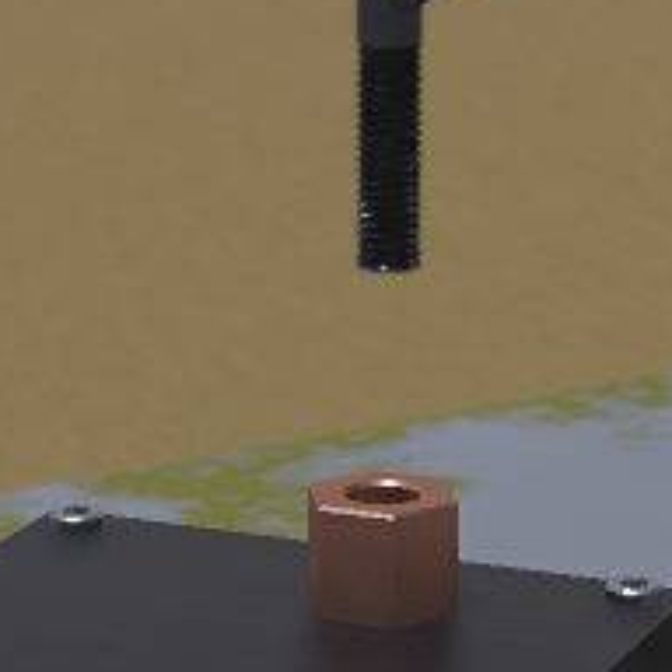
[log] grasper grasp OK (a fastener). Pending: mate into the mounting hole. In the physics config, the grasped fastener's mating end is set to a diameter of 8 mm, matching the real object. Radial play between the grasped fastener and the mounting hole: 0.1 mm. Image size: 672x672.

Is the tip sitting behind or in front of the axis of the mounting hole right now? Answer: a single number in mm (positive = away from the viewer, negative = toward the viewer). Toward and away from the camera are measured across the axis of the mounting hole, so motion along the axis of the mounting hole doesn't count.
39.5
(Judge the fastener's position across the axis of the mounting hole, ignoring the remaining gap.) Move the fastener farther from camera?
No
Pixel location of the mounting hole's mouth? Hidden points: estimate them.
(383, 492)
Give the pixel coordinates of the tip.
(388, 266)
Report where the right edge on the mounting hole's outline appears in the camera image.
(420, 492)
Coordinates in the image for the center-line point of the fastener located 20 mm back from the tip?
(389, 99)
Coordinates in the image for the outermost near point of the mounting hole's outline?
(383, 503)
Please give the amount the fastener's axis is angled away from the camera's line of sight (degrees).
77
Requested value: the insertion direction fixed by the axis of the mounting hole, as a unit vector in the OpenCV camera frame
[-0.03, 0.95, 0.30]
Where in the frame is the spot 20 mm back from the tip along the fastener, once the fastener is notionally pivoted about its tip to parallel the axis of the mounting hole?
(389, 100)
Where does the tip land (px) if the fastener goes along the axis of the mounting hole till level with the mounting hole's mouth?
(387, 394)
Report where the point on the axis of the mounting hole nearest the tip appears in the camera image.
(384, 356)
